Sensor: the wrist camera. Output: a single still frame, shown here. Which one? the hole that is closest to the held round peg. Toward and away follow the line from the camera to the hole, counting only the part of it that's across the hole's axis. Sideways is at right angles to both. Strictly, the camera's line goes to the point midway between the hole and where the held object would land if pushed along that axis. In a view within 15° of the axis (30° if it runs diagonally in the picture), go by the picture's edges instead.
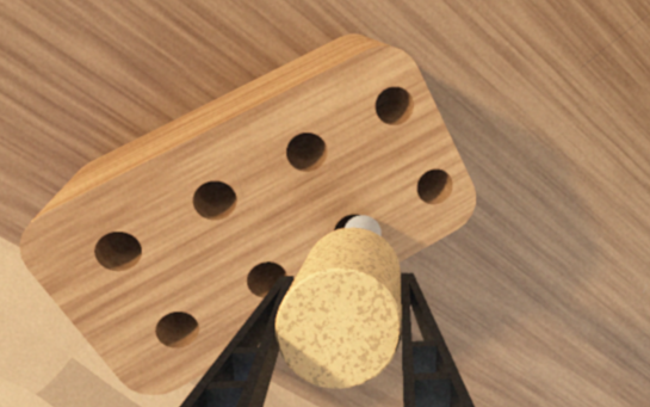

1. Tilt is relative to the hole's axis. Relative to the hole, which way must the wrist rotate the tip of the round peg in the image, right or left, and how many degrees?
Left, 7.7 degrees
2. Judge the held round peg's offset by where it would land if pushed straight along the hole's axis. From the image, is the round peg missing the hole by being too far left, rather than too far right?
No
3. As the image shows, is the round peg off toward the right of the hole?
Yes
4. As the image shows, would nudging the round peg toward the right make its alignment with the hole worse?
Yes
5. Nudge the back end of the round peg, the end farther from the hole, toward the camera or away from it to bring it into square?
Away from it
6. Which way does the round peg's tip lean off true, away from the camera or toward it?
Away
